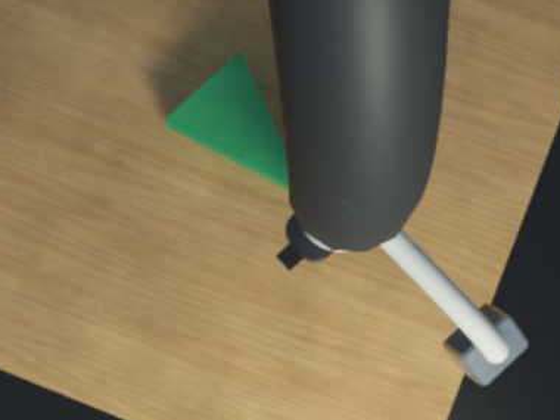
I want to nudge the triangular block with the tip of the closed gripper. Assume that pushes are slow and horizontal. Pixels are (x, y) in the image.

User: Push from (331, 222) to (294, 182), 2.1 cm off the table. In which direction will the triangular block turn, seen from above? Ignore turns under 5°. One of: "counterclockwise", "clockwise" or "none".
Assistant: none
